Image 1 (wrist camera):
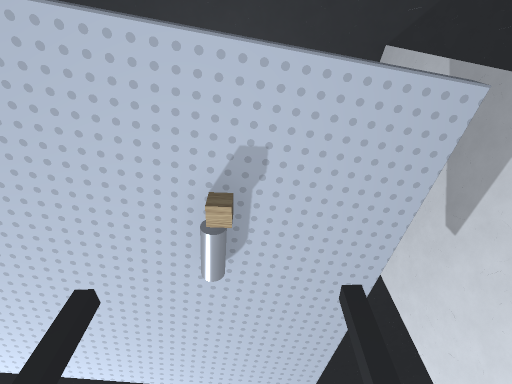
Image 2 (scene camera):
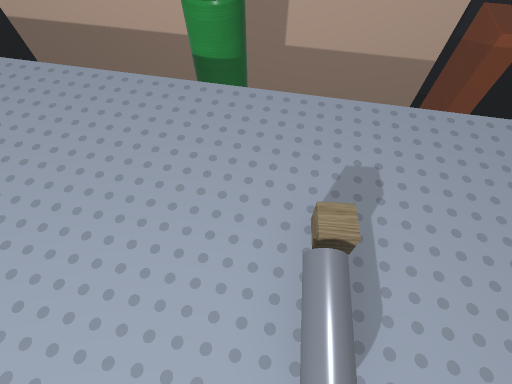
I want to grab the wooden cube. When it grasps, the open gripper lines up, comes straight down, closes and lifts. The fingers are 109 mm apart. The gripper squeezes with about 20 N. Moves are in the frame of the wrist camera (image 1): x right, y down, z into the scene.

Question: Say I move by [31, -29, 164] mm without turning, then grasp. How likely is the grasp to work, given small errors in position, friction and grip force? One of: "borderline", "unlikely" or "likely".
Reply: unlikely

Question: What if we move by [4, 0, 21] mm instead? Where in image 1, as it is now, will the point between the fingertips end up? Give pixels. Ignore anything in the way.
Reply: [232, 278]

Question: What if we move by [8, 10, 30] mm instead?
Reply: [239, 292]

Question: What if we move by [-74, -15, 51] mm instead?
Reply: [112, 239]

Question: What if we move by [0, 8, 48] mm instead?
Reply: [228, 277]

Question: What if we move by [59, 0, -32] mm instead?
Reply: [380, 327]

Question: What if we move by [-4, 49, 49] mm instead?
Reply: [222, 343]

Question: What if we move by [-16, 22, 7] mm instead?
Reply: [187, 334]
